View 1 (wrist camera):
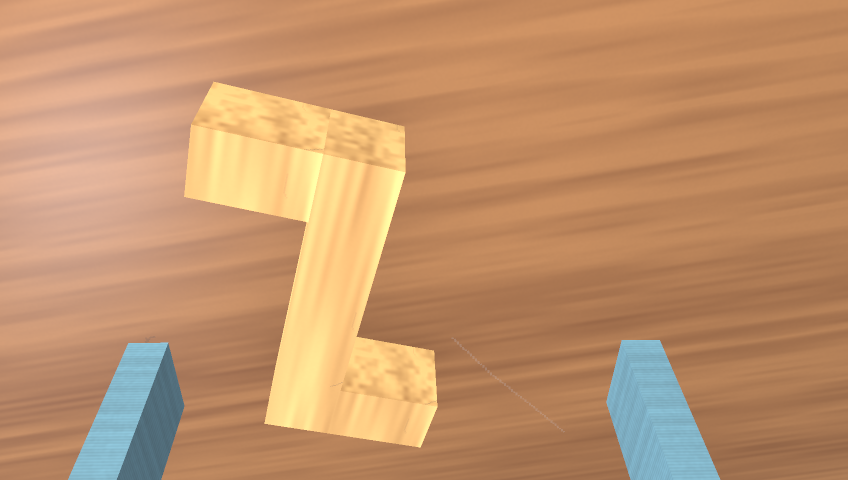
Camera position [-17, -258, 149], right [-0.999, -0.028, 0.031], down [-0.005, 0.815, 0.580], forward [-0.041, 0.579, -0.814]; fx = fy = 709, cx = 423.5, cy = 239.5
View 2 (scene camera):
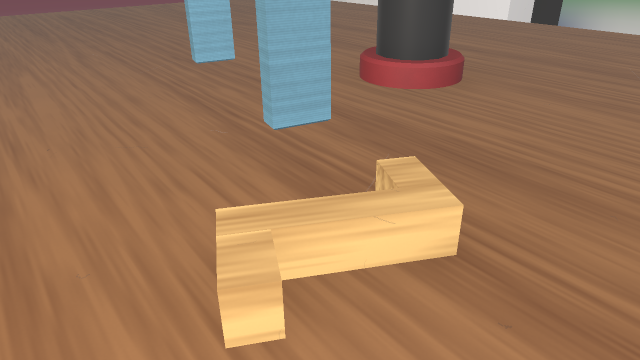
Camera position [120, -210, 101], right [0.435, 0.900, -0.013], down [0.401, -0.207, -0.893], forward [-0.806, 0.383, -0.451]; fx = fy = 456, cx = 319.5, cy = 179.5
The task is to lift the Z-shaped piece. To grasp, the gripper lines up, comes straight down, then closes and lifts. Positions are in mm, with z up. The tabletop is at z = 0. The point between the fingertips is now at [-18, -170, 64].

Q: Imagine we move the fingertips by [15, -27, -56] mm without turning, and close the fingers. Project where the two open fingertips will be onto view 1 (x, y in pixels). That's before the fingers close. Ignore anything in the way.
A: [149, 86] and [500, 89]

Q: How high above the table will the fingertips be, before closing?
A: 8 mm

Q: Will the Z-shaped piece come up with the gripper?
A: No.

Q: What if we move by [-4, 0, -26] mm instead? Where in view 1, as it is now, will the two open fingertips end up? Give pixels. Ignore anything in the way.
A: [232, 275] and [600, 274]

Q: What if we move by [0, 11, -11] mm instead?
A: [201, 371] and [589, 369]

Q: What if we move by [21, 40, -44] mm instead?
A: [163, 355] and [458, 353]

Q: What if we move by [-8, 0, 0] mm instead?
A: [223, 372] and [656, 369]

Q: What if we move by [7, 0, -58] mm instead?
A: [208, 192] and [523, 193]

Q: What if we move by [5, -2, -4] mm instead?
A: [149, 349] and [579, 347]
